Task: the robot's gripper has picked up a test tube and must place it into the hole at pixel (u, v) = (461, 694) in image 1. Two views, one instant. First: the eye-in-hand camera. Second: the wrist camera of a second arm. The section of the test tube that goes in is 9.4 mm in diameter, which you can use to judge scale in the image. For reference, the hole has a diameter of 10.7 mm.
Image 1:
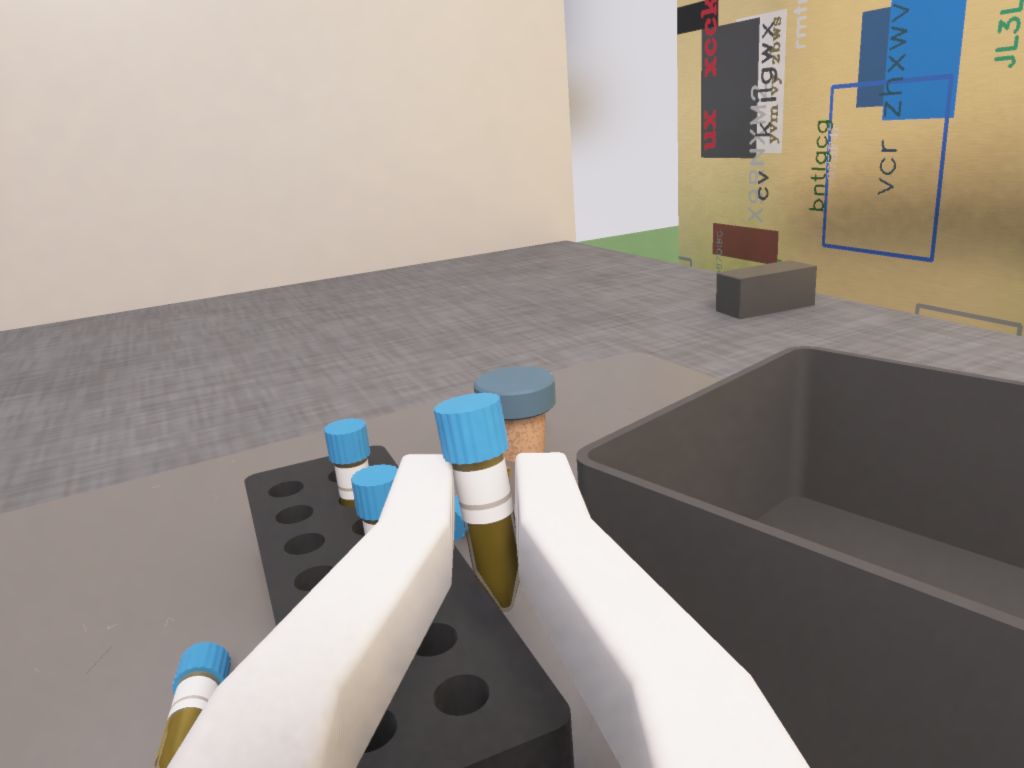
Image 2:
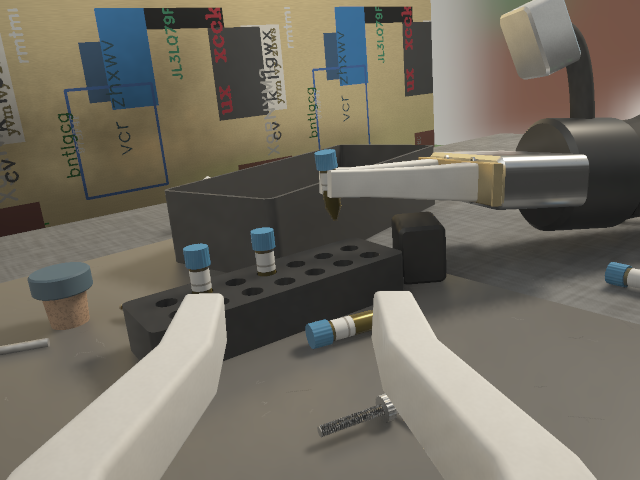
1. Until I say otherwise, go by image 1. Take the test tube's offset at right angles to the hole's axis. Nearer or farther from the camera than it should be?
farther

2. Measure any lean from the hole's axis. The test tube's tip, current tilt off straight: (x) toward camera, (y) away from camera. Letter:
x

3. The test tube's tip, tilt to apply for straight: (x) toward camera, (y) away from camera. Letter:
y

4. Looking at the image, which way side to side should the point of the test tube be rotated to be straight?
Left

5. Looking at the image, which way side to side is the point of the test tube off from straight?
Right
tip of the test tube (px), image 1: (506, 608)
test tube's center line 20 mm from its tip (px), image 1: (487, 511)
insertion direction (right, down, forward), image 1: [0.08, 0.94, 0.33]
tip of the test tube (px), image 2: (335, 220)
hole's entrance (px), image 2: (349, 248)
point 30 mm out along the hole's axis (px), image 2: (345, 196)
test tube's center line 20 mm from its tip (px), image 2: (330, 187)
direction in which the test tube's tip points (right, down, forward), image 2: [0.15, 0.91, 0.38]
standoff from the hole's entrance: 14.8 mm
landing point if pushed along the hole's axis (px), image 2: (337, 244)
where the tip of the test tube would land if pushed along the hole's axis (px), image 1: (512, 672)

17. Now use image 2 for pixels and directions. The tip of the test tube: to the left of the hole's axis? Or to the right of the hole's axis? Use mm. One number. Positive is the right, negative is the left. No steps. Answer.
-6.8

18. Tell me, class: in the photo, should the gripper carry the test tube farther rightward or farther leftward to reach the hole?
It should carry it farther rightward.
